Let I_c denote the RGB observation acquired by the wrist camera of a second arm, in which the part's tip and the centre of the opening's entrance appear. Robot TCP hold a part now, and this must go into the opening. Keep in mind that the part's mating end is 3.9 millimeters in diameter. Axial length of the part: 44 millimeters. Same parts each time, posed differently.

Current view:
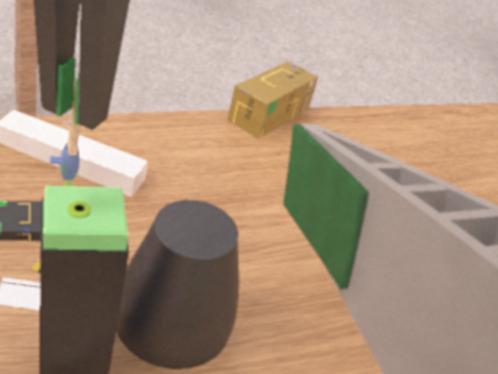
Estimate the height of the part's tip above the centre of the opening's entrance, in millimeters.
9.4 mm

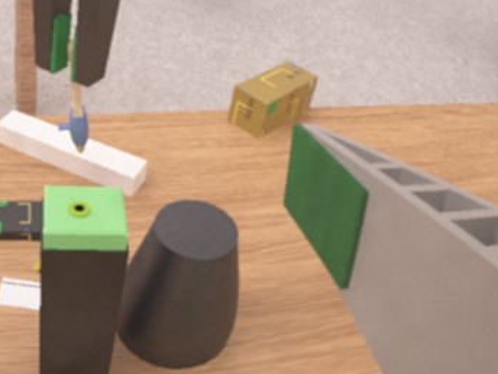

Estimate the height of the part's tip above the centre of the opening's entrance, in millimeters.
25.7 mm

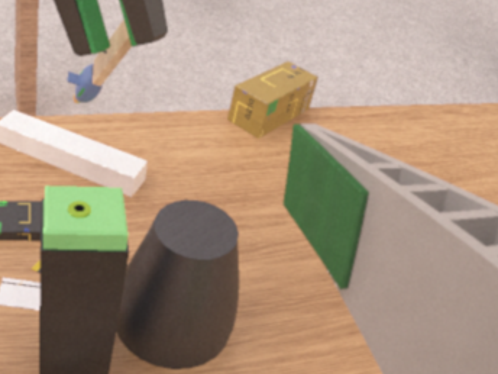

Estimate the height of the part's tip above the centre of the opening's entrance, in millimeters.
50.5 mm

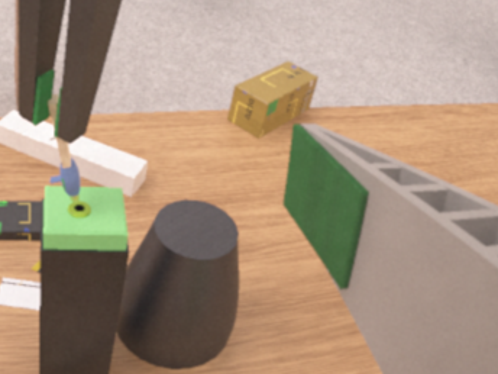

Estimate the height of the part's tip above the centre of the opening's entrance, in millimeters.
4.2 mm

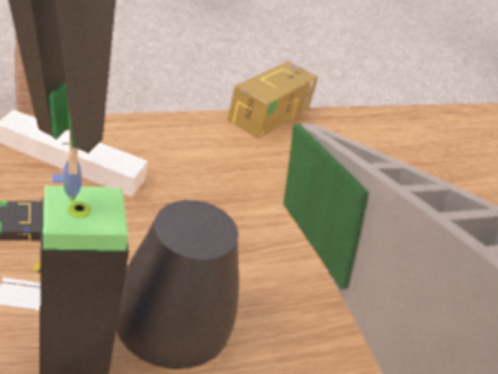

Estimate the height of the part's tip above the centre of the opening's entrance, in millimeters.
2.8 mm

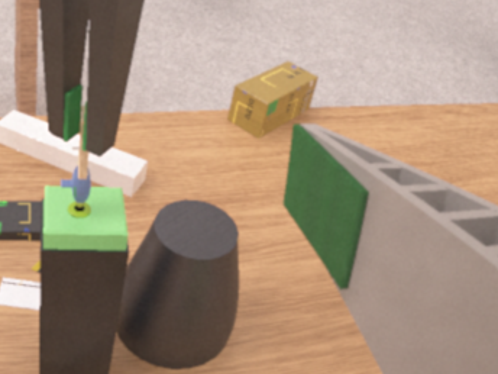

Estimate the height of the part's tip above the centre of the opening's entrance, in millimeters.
1.3 mm

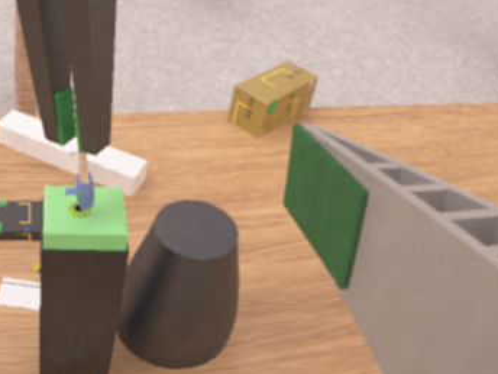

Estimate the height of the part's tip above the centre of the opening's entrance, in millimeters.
0.3 mm

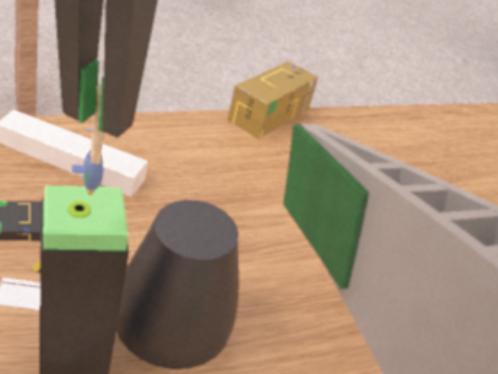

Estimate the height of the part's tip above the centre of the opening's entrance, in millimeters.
15.2 mm
